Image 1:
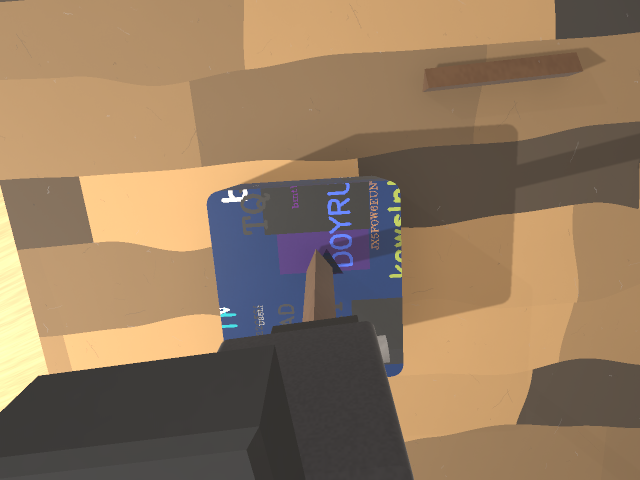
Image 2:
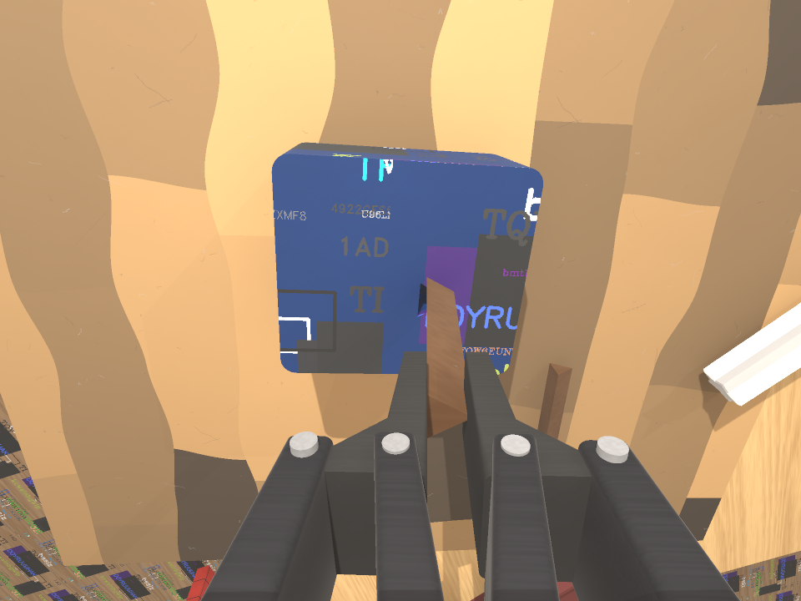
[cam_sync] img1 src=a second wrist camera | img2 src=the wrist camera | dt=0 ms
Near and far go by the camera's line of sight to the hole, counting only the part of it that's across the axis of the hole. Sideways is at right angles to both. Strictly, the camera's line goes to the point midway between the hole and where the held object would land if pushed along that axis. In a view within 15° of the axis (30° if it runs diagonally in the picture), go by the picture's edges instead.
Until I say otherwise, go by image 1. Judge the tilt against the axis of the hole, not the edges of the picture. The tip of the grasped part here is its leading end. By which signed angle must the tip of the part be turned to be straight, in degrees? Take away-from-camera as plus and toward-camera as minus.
+8°
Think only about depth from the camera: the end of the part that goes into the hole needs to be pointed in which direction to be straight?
Away from the camera
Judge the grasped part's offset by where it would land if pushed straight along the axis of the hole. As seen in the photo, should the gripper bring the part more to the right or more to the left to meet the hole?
It should bring it more to the right.
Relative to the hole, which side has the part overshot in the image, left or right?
Left
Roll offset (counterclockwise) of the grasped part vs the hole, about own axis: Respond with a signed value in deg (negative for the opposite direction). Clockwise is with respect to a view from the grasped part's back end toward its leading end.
+5
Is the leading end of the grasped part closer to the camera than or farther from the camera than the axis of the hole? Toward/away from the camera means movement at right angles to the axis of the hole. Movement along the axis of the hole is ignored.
closer
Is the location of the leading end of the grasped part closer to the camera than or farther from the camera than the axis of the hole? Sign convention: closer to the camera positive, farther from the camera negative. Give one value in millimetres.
+2
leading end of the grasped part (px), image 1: [318, 262]
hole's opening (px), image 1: [327, 266]
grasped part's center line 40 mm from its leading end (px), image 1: [317, 307]
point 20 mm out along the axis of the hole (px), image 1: [328, 279]
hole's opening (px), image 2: [429, 300]
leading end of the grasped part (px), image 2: [435, 291]
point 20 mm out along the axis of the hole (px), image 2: [437, 323]
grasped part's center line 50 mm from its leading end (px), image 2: [439, 358]
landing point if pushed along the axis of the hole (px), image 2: [435, 290]
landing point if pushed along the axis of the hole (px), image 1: [318, 262]
